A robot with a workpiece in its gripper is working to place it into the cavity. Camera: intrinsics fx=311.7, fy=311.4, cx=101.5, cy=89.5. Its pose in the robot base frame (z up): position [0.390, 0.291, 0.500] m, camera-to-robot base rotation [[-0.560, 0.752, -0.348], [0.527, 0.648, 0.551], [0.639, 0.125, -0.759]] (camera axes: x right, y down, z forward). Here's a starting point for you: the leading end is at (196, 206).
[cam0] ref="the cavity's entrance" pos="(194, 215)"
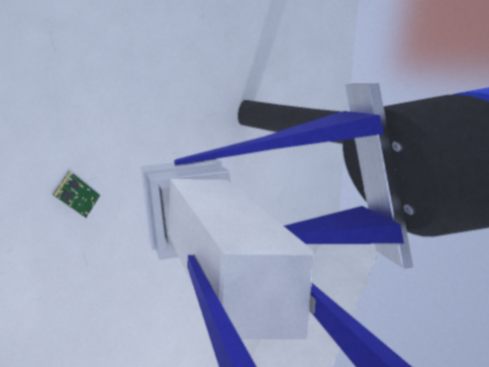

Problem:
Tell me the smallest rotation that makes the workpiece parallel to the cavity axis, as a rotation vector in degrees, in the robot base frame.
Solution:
[2, -1, -2]

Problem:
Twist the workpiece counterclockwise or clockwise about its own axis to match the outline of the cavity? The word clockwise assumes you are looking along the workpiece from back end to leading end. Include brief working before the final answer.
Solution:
Across its leading end, its midline runs from (170, 205) to (222, 206)
Matched to the cavity, that would run from (170, 209) to (222, 202)
So it's rolled about 8° clockwise
Answer: Counterclockwise

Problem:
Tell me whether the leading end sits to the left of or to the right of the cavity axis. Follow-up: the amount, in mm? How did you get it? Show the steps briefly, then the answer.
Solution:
Leading end at (196, 206), cavity at (194, 215)
Gap along the axis ≈ 4.4 mm
Pushed straight in, it lands at (194, 203)
Its miss has a component of 0.3 px left
Scale that way ≈ 1.87 px/mm
Offset = 0.3 / 1.87 = 0.2 mm
Answer: 0.2 mm left

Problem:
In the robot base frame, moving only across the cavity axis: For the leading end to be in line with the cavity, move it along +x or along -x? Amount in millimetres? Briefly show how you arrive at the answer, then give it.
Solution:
Move right ≈ 0.2 mm, along [-0.56, 0.53, 0.63]
Move toward the bottom of the picture ≈ 6.8 mm, along [0.75, 0.65, 0.12]
x: 0.2 × -0.56 + 6.8 × 0.75 = 5.0 mm
Answer: 5.0 mm +x

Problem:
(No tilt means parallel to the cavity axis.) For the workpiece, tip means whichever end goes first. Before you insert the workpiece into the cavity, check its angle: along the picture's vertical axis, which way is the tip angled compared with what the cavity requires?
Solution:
Up

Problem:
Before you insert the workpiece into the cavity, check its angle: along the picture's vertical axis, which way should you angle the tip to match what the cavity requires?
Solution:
Down

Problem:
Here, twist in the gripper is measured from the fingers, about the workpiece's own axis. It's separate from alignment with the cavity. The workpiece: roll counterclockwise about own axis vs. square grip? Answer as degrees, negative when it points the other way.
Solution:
0

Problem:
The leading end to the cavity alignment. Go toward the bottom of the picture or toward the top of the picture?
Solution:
Down

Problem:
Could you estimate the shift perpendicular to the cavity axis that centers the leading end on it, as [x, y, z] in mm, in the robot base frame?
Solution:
[5.0, 4.5, 0.9]
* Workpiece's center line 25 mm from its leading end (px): (215, 230)
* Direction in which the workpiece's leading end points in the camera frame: [-0.03, -0.06, 1.00]
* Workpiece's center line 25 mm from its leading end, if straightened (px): (214, 228)
